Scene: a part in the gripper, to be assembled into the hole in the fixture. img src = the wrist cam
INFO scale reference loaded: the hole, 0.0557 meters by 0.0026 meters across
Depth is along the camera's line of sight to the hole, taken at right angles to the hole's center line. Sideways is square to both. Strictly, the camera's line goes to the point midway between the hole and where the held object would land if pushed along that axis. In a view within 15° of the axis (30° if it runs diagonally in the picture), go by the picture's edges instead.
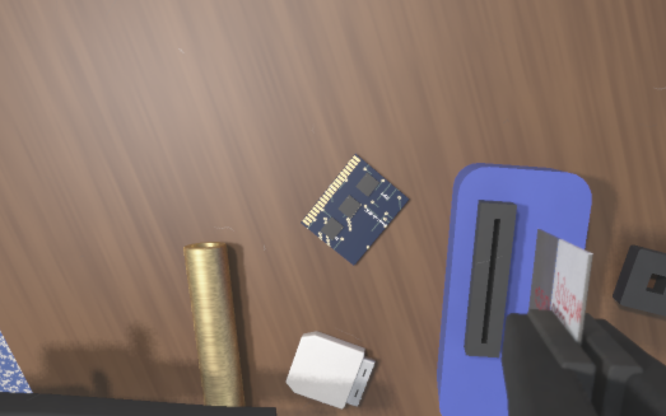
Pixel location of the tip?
[530, 304]
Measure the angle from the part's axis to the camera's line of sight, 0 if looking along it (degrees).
12 deg
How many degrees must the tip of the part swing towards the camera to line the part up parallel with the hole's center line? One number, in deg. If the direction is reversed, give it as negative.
+6
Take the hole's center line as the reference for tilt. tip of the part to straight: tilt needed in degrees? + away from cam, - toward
-6°
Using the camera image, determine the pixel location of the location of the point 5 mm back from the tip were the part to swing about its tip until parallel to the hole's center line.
[532, 307]
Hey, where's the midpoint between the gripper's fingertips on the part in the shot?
[554, 342]
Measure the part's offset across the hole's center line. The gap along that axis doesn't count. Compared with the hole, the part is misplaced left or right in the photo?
Right
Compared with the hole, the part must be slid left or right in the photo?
Left
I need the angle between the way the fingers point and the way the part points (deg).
6 deg
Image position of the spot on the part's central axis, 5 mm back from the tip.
[531, 306]
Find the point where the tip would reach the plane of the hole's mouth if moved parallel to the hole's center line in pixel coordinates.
[510, 275]
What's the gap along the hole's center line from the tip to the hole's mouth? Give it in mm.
46 mm
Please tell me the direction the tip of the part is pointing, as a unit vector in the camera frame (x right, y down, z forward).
[0.07, -0.19, 0.98]
